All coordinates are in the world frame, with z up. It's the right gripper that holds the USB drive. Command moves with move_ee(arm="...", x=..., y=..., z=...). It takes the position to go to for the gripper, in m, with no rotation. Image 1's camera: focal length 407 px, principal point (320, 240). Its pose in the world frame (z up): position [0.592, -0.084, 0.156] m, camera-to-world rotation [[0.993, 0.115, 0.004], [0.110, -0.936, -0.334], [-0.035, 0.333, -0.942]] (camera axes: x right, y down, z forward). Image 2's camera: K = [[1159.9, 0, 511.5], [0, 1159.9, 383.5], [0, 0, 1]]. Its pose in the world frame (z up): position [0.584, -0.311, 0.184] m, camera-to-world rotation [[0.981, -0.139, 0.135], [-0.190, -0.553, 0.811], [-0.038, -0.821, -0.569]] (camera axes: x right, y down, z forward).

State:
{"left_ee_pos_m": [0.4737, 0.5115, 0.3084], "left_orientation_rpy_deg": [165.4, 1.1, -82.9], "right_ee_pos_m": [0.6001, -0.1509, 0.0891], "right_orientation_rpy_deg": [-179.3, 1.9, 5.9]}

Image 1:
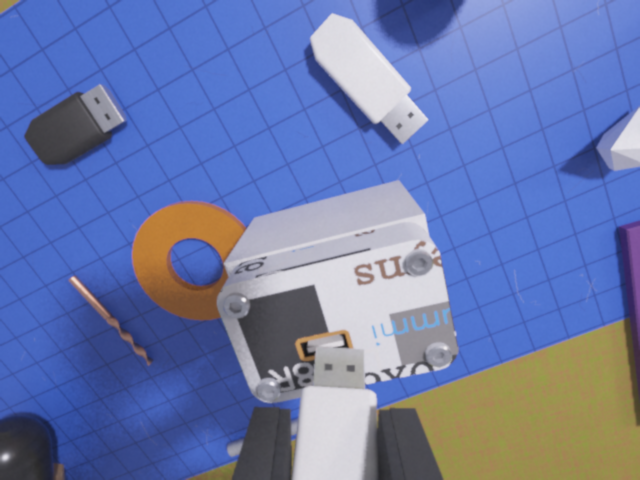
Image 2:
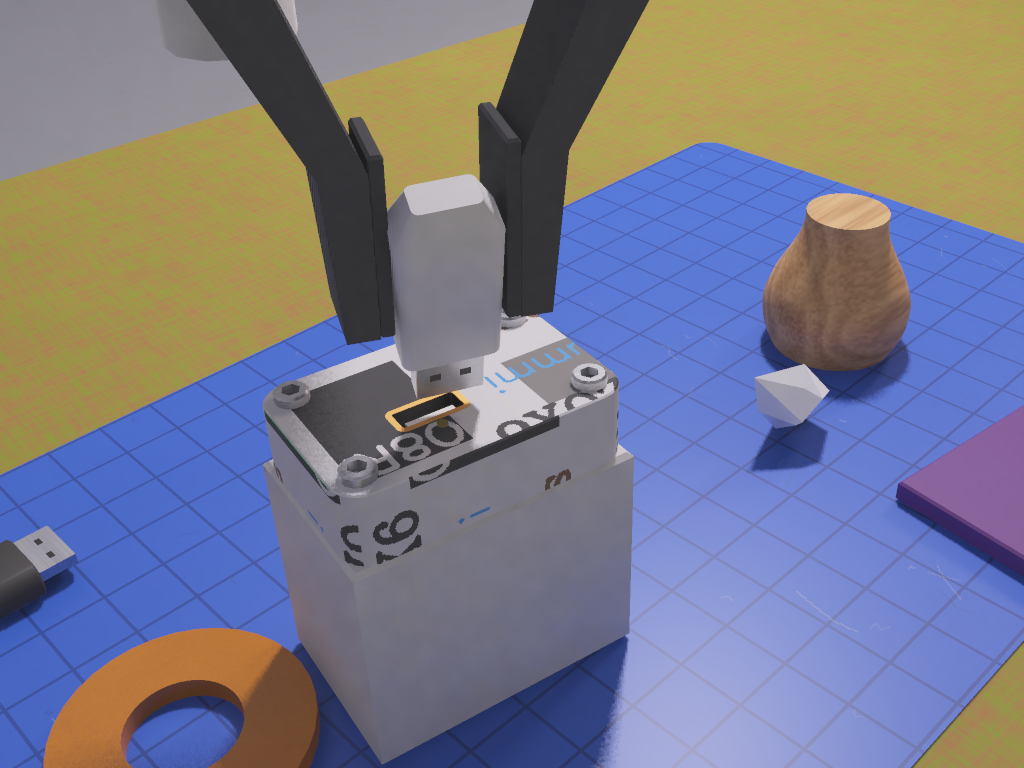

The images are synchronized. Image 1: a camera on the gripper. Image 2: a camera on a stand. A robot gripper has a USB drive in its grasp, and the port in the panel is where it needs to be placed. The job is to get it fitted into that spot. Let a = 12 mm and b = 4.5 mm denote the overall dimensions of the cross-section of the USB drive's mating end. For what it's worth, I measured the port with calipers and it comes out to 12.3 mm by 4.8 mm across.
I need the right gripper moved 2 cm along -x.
move_ee(arm="right", x=0.5801, y=-0.1509, z=0.0891)
